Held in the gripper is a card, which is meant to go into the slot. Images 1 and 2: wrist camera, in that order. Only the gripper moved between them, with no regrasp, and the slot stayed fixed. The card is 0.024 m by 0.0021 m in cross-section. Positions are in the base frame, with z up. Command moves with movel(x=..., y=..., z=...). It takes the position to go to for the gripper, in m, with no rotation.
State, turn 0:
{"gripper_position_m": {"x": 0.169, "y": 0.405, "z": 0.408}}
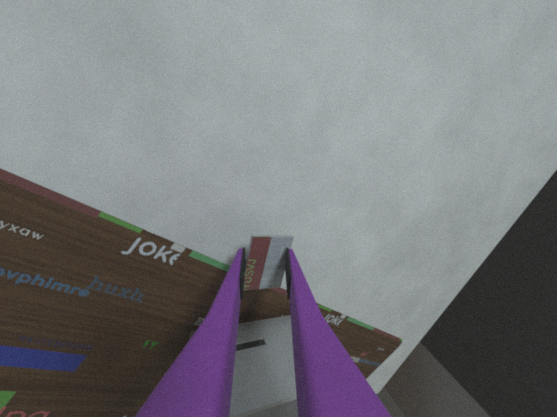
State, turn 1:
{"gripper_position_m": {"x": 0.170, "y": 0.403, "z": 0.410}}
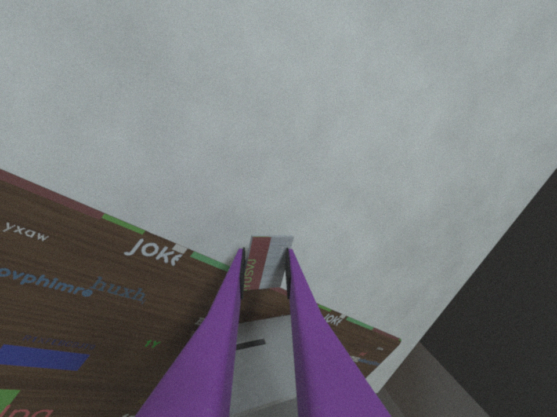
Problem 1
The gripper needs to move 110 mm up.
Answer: movel(x=0.170, y=0.403, z=0.520)
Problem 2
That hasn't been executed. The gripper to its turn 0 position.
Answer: movel(x=0.169, y=0.405, z=0.408)
